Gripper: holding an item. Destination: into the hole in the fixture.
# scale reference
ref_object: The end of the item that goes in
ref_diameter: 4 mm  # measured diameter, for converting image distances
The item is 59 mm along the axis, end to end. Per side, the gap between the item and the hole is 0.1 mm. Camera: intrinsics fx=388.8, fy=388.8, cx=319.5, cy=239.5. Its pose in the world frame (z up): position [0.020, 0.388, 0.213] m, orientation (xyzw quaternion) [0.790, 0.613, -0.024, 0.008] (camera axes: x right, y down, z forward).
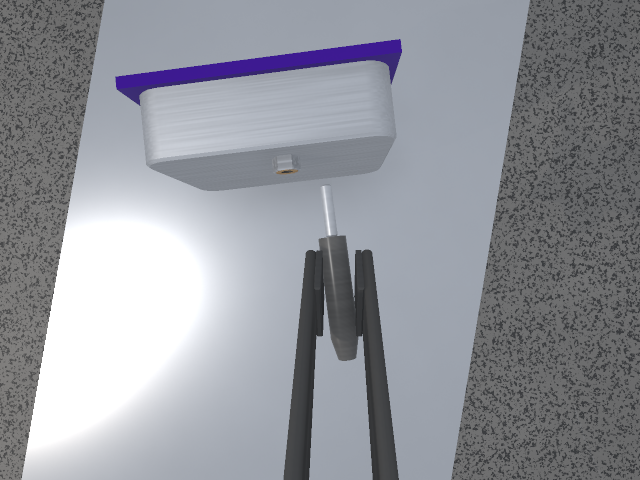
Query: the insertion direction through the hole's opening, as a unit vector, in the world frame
[-0.99, 0.14, 0.00]
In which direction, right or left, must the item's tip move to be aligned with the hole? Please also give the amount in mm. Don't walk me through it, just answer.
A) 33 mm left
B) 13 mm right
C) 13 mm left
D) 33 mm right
C
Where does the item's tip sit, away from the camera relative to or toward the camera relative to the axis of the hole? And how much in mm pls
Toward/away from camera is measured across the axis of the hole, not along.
toward, 9 mm
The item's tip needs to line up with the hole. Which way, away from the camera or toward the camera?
away
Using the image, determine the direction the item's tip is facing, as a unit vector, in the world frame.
[-0.99, 0.12, -0.02]
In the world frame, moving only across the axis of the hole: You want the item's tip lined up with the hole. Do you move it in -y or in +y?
-y
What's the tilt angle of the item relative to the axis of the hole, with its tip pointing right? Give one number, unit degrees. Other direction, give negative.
-1
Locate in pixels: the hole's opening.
(287, 171)
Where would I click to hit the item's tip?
(325, 184)
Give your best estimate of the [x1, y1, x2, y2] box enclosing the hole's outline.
[281, 170, 292, 173]
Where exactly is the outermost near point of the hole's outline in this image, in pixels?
(286, 170)
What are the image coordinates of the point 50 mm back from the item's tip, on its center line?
(344, 331)
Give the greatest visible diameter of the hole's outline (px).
12 px
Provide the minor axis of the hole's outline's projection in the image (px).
2 px
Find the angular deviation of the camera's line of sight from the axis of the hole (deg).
78°
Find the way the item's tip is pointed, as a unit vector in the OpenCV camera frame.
[-0.12, -0.99, 0.04]
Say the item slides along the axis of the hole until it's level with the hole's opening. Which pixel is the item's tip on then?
(322, 162)
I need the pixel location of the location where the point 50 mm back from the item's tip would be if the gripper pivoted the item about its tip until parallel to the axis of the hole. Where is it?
(341, 331)
